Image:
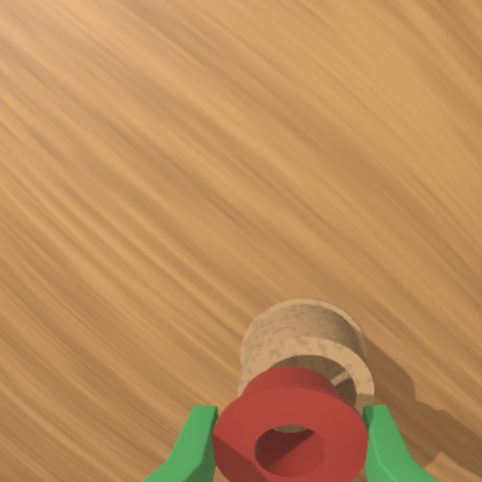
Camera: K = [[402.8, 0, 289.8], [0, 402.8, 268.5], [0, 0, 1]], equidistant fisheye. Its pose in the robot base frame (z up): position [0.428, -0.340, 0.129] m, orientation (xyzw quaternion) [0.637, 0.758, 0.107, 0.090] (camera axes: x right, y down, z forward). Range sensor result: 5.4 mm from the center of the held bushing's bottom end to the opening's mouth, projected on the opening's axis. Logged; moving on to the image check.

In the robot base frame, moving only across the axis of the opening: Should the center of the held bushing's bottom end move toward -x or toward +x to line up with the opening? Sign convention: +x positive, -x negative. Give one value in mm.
-1
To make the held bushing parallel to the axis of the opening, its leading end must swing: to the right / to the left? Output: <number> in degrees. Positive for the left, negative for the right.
0
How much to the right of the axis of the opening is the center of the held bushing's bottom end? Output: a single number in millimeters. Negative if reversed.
-5
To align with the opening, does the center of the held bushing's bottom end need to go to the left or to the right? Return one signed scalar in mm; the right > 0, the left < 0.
5
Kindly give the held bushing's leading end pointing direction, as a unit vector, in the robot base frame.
[0.00, 0.00, -1.00]
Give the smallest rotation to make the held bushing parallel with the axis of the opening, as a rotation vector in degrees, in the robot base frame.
[0, 0, 0]
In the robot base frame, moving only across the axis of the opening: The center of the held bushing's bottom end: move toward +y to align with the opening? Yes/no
Yes
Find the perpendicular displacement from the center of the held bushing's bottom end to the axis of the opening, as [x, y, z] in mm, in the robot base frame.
[-0.9, 4.7, 0.0]
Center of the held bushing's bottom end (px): [290, 409]
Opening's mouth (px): [306, 398]
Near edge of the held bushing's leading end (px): [288, 365]
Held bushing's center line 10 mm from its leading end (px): [290, 430]
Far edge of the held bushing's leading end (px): [291, 446]
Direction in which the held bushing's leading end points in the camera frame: [0.00, -0.28, 0.96]
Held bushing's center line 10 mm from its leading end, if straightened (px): [290, 430]
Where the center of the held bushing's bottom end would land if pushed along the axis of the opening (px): [290, 398]
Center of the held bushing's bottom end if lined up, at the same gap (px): [306, 408]
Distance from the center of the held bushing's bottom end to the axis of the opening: 5 mm
